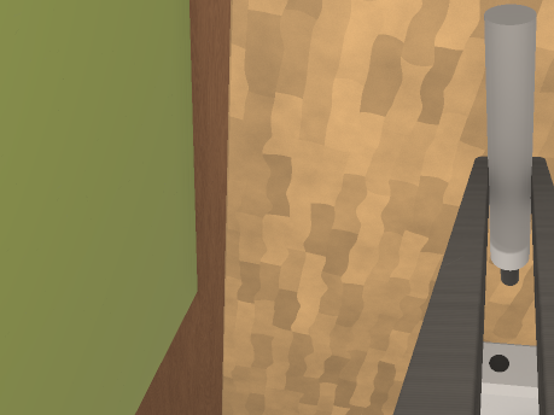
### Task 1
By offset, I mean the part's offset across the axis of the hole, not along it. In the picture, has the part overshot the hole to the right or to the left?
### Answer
It has overshot to the right.

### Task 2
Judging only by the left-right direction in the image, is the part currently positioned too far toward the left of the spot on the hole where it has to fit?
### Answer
No

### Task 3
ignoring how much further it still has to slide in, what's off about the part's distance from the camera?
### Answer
it's too far

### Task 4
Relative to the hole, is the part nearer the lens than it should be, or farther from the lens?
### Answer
Farther

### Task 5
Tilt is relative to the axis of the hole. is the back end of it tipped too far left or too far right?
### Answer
left

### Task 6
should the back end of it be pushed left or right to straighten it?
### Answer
right

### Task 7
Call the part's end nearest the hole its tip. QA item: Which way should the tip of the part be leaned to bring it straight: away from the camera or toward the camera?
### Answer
The tip should be leaned 4° toward the camera.

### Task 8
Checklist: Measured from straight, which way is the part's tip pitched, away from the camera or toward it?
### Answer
The tip is pitched 4° away from the camera.

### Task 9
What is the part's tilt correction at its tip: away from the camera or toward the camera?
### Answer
The tip needs 4° toward the camera.
